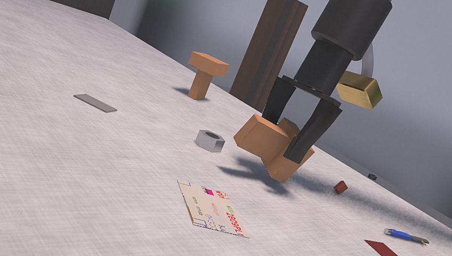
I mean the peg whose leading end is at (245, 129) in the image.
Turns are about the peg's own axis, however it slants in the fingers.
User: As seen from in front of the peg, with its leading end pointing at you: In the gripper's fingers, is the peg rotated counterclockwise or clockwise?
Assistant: Clockwise

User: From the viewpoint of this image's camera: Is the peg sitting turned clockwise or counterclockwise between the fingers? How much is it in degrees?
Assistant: 18 deg clockwise

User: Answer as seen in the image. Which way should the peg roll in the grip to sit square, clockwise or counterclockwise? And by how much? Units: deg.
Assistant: 18 deg counterclockwise

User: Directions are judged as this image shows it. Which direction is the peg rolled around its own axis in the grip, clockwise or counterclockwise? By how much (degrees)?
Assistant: 18 deg clockwise

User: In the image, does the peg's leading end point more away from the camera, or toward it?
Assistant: Toward
